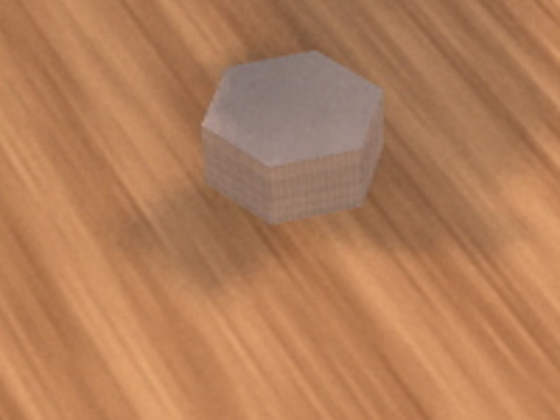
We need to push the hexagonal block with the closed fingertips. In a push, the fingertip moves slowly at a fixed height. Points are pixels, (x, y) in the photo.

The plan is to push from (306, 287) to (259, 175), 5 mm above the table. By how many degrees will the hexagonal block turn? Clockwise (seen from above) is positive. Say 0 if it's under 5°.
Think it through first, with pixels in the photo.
In the photo, it goes mostly up.
The center of mass is at (293, 136). Projected to the push's height, it's at (294, 150).
The push's line passes left of the center of mass.
Pushing up, left of the center of mass, turns it clockwise.
Answer: 33
